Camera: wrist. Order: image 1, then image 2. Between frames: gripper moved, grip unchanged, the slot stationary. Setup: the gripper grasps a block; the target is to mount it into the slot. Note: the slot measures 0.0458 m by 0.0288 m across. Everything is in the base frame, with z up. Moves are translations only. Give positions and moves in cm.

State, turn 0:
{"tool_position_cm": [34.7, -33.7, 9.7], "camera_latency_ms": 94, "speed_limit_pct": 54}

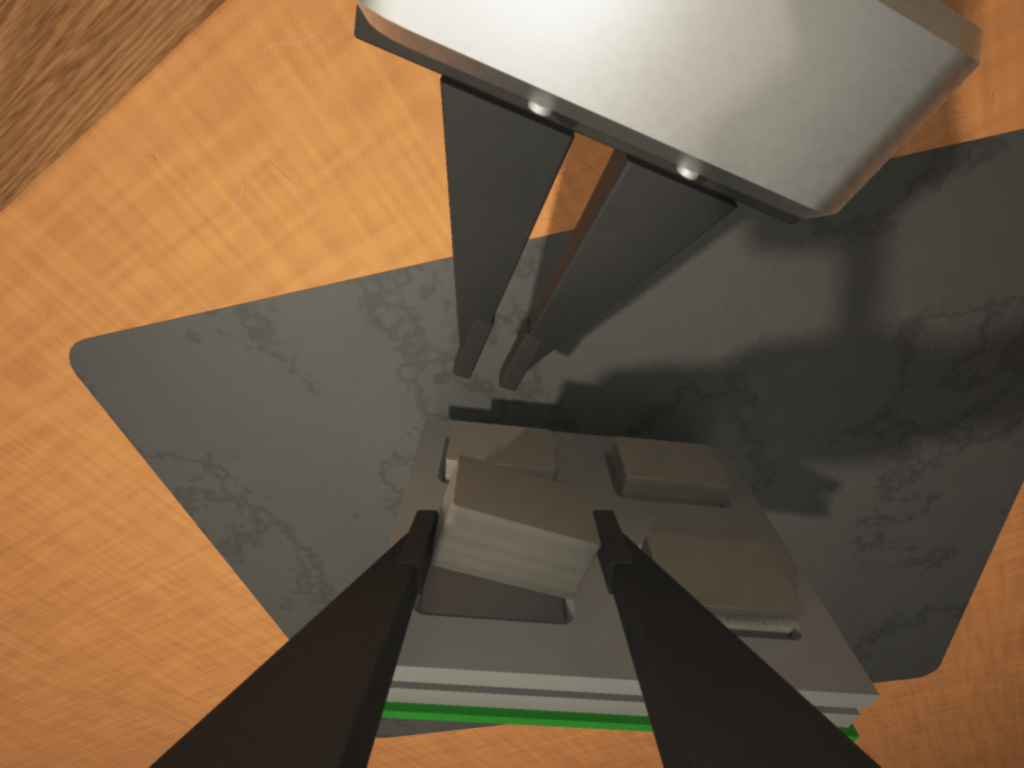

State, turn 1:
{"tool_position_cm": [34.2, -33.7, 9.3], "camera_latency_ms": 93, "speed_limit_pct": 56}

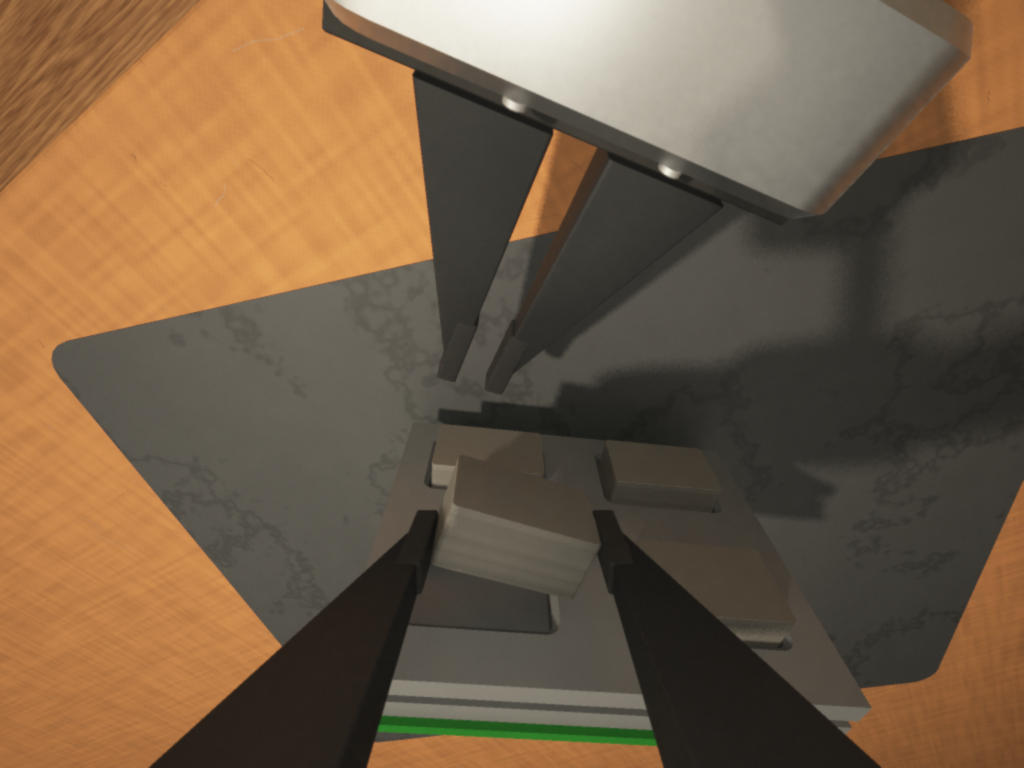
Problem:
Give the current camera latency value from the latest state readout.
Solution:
93 ms
